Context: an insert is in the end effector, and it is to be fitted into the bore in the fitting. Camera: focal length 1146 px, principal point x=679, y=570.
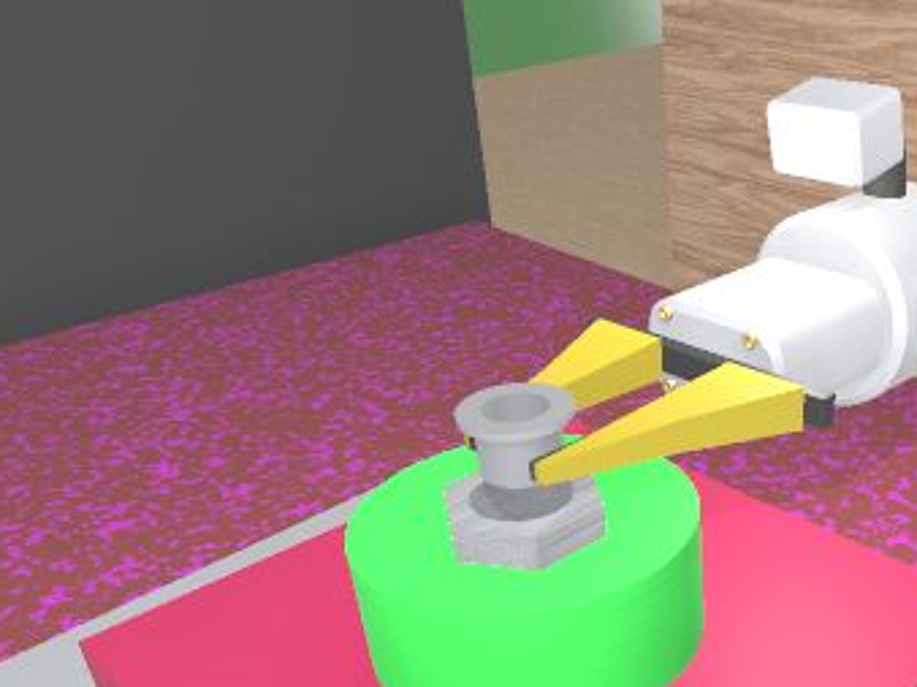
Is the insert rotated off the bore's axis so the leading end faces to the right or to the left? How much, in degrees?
0°
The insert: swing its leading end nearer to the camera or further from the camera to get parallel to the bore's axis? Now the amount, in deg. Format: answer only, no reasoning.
0°
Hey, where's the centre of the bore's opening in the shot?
x=521, y=494
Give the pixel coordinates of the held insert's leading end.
x=523, y=467
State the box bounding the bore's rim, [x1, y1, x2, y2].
[468, 469, 574, 521]
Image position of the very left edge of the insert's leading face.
x=480, y=472
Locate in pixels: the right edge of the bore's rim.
x=574, y=488
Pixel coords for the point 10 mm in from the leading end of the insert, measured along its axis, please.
x=518, y=433
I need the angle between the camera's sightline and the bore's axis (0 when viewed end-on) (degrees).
61
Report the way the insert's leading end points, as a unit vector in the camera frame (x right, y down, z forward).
[0.04, 0.83, 0.55]
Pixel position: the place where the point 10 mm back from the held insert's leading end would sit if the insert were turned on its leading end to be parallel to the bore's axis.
x=518, y=433
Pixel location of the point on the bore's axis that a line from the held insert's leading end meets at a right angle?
x=518, y=469
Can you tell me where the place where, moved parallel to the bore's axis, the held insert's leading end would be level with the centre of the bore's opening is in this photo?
x=526, y=491
